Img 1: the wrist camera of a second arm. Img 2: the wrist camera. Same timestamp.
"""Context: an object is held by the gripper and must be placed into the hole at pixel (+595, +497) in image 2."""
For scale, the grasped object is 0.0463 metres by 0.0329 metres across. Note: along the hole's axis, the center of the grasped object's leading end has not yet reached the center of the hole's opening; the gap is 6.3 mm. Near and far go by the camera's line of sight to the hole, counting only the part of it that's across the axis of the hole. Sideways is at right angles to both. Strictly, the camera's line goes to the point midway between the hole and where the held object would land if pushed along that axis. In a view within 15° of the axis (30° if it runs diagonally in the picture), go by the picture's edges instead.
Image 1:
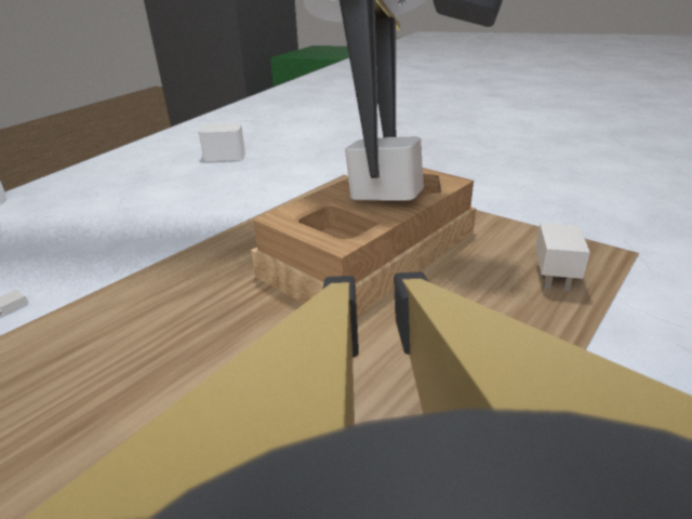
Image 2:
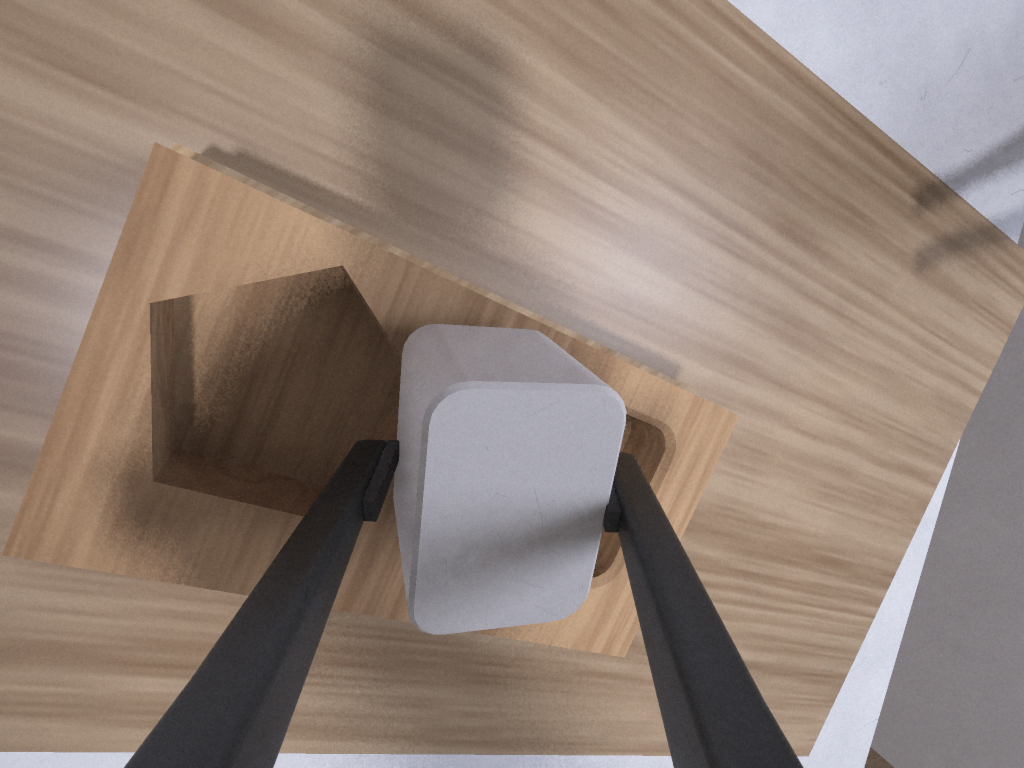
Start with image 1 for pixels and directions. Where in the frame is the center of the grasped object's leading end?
[387, 193]
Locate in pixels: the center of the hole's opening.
[337, 219]
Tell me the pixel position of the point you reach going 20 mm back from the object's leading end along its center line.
[384, 165]
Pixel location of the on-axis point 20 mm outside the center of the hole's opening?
[335, 191]
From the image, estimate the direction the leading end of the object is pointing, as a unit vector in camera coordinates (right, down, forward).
[0.12, 0.90, 0.41]
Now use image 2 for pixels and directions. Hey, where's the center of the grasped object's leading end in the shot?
[472, 427]
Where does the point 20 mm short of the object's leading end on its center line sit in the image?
[494, 472]
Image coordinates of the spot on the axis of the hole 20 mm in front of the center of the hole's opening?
[637, 533]
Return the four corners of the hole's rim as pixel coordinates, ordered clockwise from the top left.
[581, 396], [677, 435], [607, 586], [506, 562]
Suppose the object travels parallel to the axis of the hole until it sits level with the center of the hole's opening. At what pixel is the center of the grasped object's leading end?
[464, 419]
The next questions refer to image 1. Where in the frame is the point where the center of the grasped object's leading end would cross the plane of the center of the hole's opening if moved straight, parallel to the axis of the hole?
[387, 201]
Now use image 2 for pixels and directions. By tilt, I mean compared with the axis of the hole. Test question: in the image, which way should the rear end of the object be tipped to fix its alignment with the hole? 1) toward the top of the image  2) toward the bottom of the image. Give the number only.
1
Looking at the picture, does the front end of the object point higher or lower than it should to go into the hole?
higher
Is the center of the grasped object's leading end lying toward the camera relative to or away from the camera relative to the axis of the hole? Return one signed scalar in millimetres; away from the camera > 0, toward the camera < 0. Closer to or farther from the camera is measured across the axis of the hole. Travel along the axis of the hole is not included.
-43.3
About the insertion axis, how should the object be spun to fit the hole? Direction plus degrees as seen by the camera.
CW 20°
